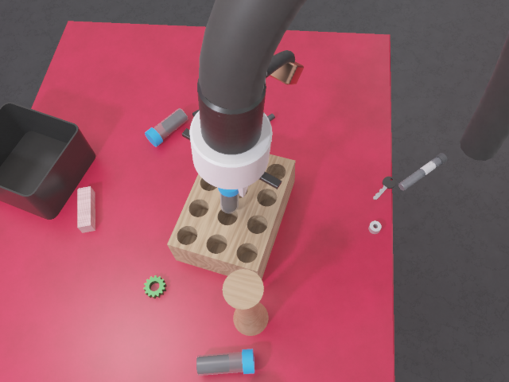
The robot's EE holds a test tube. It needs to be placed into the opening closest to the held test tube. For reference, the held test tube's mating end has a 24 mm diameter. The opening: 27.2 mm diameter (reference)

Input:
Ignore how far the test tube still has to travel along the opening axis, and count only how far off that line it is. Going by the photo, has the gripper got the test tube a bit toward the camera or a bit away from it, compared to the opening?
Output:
A bit away from the camera, 8 mm.

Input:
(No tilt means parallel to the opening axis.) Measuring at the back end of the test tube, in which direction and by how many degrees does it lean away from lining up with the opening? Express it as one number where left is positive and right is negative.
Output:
-6°

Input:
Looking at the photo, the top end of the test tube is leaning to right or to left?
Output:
right

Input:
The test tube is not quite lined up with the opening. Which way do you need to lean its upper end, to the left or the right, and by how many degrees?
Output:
To the left, 6°

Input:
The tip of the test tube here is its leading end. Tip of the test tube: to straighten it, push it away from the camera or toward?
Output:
Toward

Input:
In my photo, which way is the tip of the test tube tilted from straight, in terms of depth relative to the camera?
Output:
Away from the camera

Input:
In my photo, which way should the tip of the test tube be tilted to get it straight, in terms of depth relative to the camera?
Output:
Toward the camera

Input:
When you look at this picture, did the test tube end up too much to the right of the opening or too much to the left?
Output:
right

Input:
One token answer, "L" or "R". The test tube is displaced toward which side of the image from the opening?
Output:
R
